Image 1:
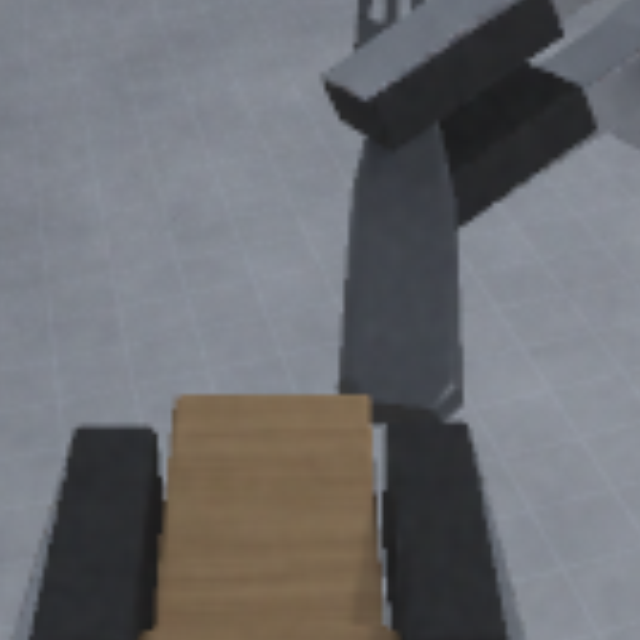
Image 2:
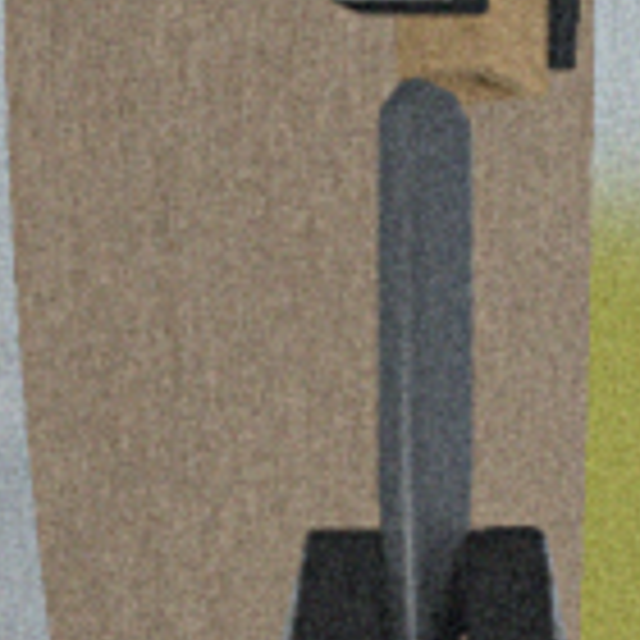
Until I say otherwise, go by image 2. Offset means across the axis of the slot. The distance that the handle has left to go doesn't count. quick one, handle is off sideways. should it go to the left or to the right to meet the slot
to the right
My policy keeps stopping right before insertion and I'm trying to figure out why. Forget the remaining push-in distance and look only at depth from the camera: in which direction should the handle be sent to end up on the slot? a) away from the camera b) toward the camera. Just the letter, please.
a
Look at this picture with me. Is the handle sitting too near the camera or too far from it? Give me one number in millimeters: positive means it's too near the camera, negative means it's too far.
+14.5 mm
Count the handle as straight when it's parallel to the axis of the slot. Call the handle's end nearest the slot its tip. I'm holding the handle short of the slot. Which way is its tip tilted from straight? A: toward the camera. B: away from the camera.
B
